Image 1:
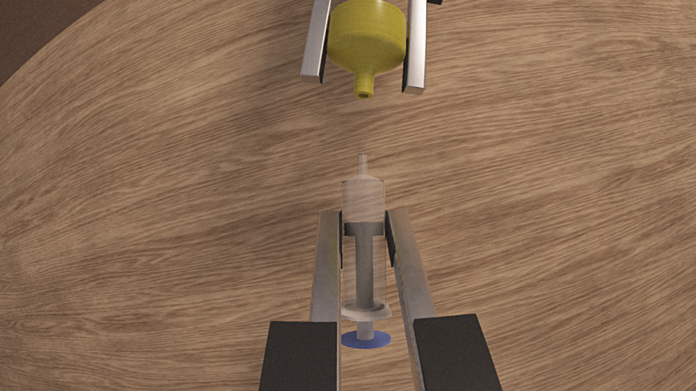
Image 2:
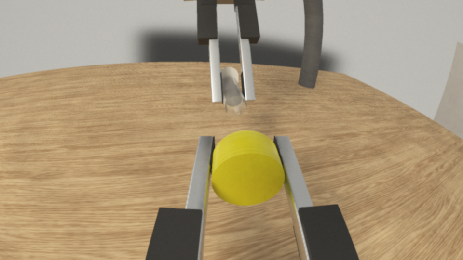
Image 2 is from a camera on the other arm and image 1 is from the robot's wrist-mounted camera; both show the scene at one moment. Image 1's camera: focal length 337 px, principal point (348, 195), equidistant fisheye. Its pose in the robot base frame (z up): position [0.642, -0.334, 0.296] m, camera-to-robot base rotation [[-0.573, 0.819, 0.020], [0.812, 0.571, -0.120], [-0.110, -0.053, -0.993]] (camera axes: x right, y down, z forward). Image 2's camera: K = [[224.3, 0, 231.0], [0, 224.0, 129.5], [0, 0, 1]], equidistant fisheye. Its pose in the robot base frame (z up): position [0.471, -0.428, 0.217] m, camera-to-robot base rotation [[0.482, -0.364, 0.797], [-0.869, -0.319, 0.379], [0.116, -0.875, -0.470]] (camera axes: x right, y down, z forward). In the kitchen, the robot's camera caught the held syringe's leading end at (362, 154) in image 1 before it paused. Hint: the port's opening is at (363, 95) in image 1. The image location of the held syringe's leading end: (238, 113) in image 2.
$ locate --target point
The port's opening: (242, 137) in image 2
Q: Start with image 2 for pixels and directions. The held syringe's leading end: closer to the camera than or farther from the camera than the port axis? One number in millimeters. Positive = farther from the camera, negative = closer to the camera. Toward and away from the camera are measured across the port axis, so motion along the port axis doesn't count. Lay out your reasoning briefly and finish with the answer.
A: Image 2: leading end at (238, 113), port at (242, 137)
Image 1: leading end at (362, 154), port at (363, 95)
Let g be the gap along the axis, d the offset away from image 2's camera, and s the offset to the right in image 2
s ≈ -0.8 mm
In image 2 it looks 20.0 mm out along the axis: 0.55 g - 0.83 d = 20.0
In image 1 it looks 26.8 mm out along the axis: 0.92 g + 0.38 d - 0.06 s = 26.8
Solving: g = 30.6 mm, d = -3.8 mm
Answer: -3.8

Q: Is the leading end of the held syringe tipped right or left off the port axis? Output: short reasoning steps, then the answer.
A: Leading end at (238, 113)
50 mm back along its center line: (230, 91)
If it were straight, that would be at (235, 90)
The difference has a component of 4.4 px left
At about 0.98 px/mm, that's 4.4 / 0.98 = 4.5 mm
Its back end leans asin(4.5 / 50) = 5° that way, so its leading end points right
Answer: right
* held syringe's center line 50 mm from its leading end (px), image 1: (364, 263)
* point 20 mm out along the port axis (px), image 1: (360, 134)
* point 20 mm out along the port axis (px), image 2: (240, 123)
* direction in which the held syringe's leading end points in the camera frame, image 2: [0.12, 0.52, -0.85]
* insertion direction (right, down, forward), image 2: [0.03, 0.52, -0.85]
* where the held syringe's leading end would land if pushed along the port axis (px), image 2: (240, 132)
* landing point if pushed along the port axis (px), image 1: (366, 93)

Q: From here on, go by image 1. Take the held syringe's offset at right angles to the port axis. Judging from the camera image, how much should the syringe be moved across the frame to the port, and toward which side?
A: 1.4 mm toward the left

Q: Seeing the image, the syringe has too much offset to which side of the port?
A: The right
